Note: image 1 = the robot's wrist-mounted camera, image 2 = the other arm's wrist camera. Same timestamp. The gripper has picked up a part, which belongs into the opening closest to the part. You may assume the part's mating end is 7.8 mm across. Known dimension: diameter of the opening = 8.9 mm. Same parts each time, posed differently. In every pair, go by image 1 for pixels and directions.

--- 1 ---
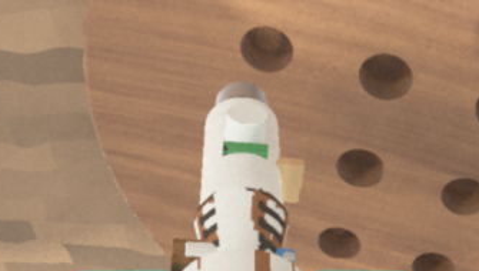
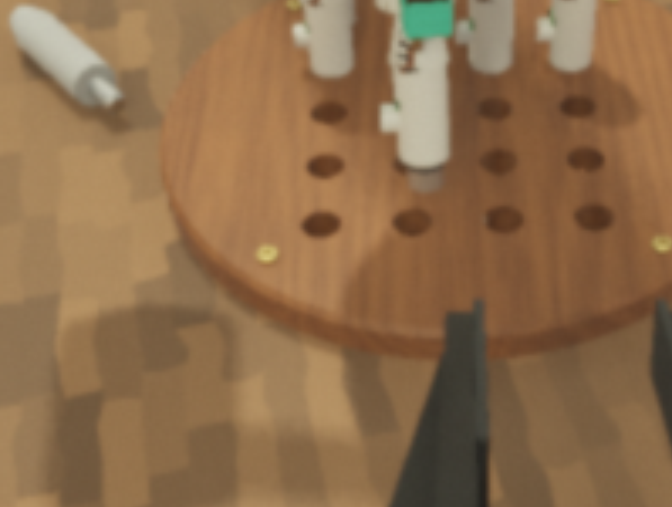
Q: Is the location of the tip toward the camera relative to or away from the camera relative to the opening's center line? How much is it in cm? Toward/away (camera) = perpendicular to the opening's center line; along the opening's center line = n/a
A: away, 0.36 cm

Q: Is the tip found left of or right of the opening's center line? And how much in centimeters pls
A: left, 0.02 cm

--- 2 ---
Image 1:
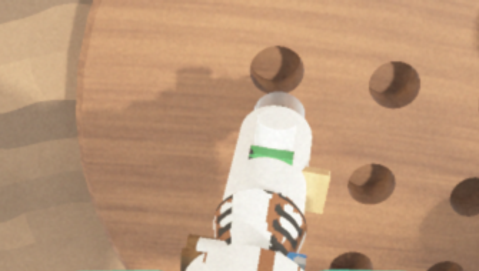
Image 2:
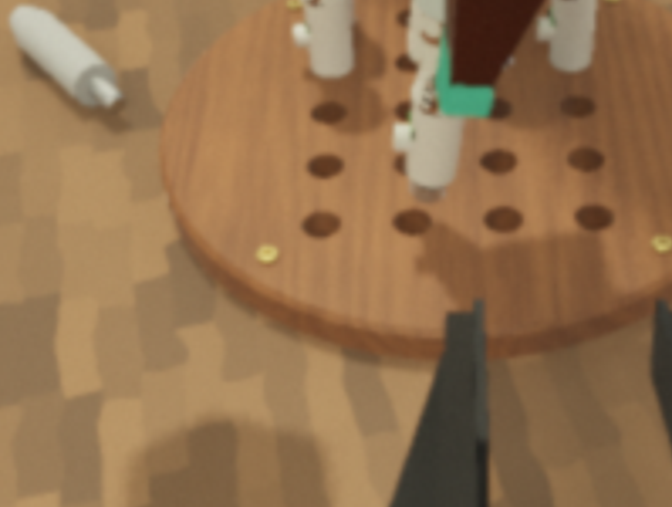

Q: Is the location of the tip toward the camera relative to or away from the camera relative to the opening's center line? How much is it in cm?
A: away, 0.37 cm

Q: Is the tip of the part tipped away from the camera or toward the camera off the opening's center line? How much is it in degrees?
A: toward, 5.5°

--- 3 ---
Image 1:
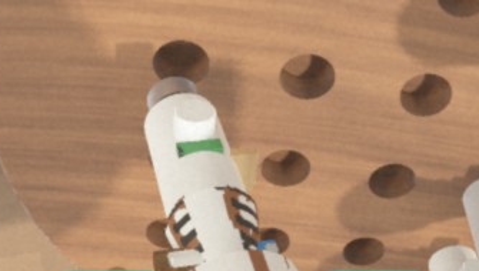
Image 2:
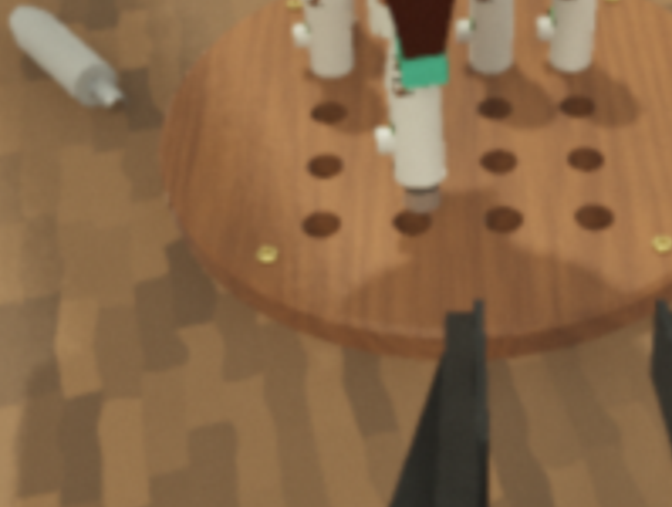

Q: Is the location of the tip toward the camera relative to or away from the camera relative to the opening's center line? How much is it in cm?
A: away, 0.25 cm

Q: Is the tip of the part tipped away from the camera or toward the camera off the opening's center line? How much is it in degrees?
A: away, 2.5°

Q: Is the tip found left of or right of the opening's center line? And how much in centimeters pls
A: left, 0.07 cm

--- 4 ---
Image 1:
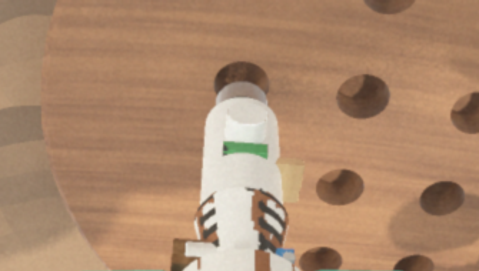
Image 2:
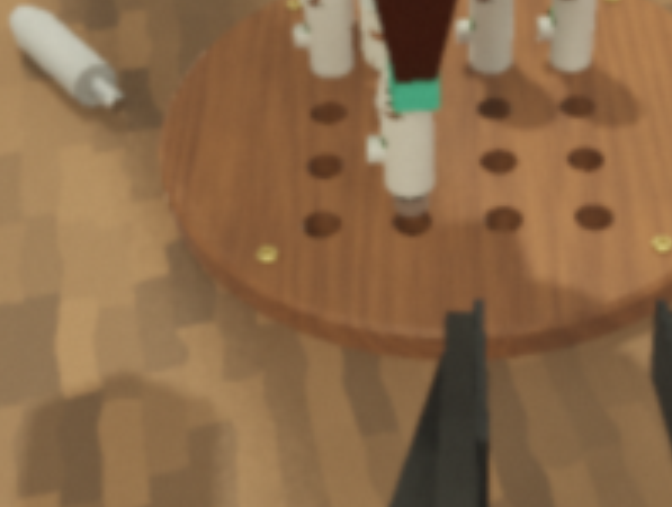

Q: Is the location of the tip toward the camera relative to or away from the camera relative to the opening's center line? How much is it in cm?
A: 0.00 cm

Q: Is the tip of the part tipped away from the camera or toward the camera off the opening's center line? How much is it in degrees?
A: 0.0°

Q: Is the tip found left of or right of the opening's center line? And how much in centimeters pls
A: 0.00 cm
